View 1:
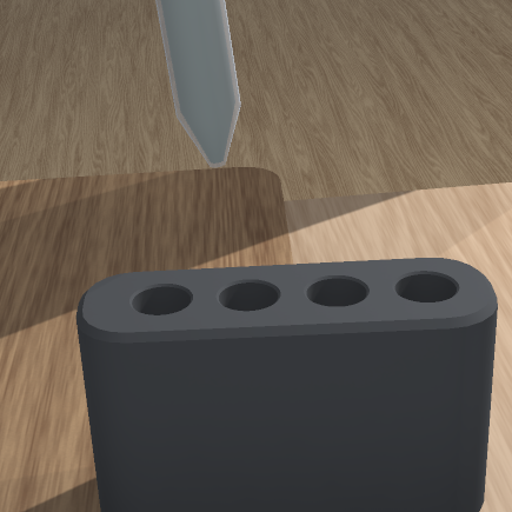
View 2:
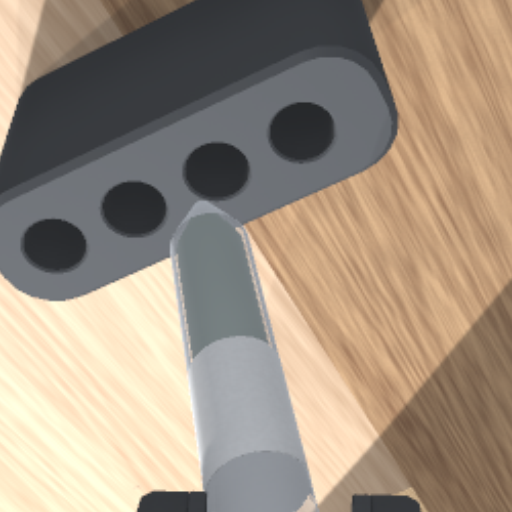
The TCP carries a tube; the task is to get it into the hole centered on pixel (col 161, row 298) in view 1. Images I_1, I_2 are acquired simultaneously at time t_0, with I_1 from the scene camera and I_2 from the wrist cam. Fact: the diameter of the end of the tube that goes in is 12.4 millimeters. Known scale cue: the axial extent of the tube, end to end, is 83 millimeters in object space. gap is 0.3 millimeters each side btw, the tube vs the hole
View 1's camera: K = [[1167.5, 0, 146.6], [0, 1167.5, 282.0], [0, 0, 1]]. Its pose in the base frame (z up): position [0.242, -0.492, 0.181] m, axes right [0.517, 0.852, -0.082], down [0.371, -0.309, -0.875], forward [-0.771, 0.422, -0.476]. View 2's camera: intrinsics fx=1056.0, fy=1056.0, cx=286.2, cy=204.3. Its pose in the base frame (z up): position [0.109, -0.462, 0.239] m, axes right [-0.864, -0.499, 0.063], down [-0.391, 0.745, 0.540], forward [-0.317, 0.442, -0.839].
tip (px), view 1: (217, 164)
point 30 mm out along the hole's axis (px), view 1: (150, 174)
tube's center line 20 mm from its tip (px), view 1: (200, 65)
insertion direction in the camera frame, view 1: [0.08, 0.88, 0.48]
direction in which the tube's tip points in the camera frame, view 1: [0.18, 0.88, 0.43]
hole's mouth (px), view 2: (302, 132)
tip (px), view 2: (202, 208)
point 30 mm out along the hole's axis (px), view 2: (315, 215)
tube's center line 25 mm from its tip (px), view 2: (220, 300)
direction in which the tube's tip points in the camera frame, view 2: [-0.17, -0.53, 0.83]
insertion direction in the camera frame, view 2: [-0.06, -0.54, 0.84]
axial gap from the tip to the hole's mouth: 37.7 mm
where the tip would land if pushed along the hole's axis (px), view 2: (203, 103)
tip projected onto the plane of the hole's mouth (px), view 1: (227, 331)

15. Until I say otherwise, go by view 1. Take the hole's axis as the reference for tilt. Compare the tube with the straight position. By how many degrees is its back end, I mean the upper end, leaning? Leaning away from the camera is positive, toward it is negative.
+3°

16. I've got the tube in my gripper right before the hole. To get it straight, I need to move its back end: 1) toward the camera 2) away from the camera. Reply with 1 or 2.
1

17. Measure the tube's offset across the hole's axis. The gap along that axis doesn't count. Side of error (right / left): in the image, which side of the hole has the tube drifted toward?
Right

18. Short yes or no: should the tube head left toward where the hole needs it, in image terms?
Yes

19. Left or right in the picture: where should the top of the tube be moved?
Right

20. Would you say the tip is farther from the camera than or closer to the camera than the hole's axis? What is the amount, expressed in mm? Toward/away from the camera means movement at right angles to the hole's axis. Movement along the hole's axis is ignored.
15.7 mm closer

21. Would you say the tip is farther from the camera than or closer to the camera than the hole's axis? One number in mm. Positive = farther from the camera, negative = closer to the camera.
-15.7

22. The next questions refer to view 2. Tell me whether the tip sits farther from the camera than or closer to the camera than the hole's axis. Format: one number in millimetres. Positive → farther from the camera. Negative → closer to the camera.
-8.2
